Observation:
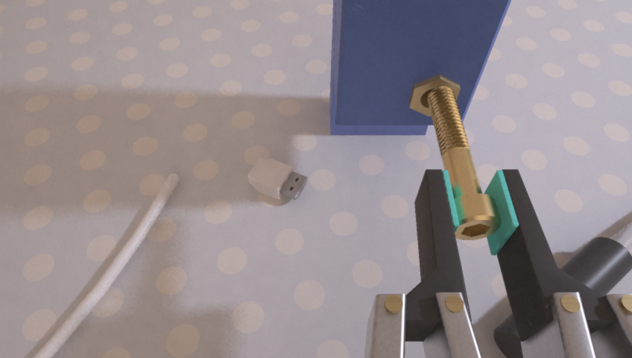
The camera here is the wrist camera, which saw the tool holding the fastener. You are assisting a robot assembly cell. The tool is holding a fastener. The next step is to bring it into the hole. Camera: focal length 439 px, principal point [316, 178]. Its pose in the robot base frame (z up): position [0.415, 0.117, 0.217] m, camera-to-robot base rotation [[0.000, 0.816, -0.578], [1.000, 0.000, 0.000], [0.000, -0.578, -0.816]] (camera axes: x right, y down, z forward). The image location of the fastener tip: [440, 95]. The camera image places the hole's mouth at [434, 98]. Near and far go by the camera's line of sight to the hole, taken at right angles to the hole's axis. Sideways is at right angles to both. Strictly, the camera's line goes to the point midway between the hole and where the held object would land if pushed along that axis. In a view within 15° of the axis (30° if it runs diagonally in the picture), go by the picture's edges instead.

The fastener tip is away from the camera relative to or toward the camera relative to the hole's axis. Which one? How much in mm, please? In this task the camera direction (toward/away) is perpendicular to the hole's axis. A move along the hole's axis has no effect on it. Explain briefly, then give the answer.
Tip at [440, 95], hole at [434, 98]
Gap along the axis ≈ 3.6 mm
Pushed straight in, it lands at [439, 88]
Its miss has a component of 8.7 px toward the camera
Scale that way ≈ 1.81 px/mm
Offset = 8.7 / 1.81 = 4.8 mm
Final answer: Toward, 4.8 mm

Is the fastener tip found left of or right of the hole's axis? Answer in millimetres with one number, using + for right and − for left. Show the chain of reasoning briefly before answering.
Tip at [440, 95], hole at [434, 98]
Gap along the axis ≈ 3.6 mm
Pushed straight in, it lands at [439, 88]
Its miss has a component of 6.7 px right
Scale that way ≈ 2.7 px/mm
Offset = 6.7 / 2.7 = 2.5 mm
Final answer: 2.5

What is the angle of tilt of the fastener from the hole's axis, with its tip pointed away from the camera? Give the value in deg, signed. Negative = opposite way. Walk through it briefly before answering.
Tip at [440, 95]
50 mm back along its center line: [470, 209]
If it were straight, that would be at [466, 207]
The difference has a component of 2.5 px away from the camera
At about 1.58 px/mm, that's 2.5 / 1.58 = 1.6 mm
Its back end leans asin(1.6 / 50) = 2° that way, so its tip points toward the camera
Final answer: -2

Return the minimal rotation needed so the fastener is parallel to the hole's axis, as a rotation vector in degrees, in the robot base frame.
[0, -1, -2]

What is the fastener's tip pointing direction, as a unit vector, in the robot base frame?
[-1.00, -0.03, 0.02]

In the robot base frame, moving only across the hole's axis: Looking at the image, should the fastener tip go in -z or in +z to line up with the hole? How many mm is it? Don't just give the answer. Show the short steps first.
Move right ≈ -2.5 mm, along [0.00, 0.93, 0.36]
Move away from the camera ≈ 4.8 mm, along [0.00, 0.36, -0.93]
z: -2.5 × 0.36 + 4.8 × -0.93 = -5.4 mm
Final answer: -z, 5.4 mm
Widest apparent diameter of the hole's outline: 29 px
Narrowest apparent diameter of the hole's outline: 19 px
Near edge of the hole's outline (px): [432, 88]
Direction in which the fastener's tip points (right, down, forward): [-0.03, -0.83, 0.56]
